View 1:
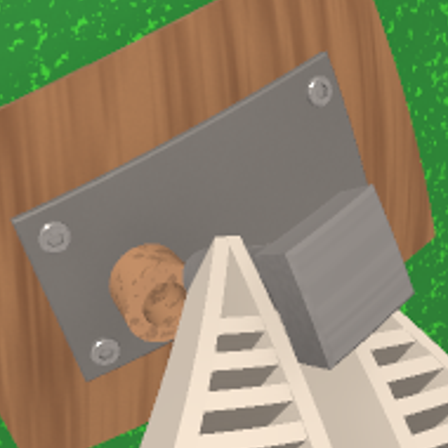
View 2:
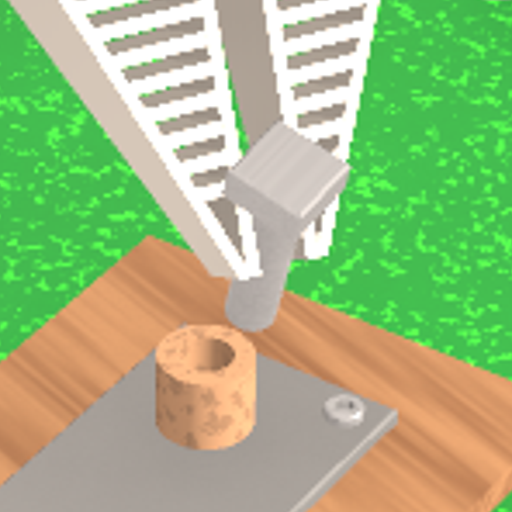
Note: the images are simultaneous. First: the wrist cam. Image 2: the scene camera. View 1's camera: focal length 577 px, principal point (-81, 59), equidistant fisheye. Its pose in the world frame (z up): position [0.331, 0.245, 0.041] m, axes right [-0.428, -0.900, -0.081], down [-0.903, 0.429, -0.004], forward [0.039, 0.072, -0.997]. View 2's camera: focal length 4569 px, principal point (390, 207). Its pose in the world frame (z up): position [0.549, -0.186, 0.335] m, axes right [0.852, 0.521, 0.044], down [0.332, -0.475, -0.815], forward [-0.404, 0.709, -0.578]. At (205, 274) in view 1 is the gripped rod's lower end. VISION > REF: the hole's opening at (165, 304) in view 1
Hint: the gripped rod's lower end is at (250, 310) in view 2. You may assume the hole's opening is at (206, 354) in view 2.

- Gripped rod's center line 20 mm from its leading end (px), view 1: (287, 276)
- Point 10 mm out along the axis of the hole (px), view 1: (187, 331)
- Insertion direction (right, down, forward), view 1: [0.08, 0.00, 1.00]
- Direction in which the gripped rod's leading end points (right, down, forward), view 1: [0.04, 0.33, 0.94]
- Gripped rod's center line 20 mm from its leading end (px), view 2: (275, 220)
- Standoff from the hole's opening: 14.1 mm
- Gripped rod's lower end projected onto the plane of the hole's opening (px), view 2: (247, 394)
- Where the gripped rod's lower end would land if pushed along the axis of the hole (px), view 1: (171, 243)
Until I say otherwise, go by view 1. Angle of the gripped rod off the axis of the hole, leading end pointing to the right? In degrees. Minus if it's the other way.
-2
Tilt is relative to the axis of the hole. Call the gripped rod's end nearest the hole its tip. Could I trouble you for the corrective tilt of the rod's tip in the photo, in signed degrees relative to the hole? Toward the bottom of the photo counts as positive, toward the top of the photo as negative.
-19°
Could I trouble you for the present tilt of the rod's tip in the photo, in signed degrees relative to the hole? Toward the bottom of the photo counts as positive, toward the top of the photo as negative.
+19°
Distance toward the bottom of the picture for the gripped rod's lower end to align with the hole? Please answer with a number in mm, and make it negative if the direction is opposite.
10.3
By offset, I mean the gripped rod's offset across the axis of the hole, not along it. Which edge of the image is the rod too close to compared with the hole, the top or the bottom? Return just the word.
top
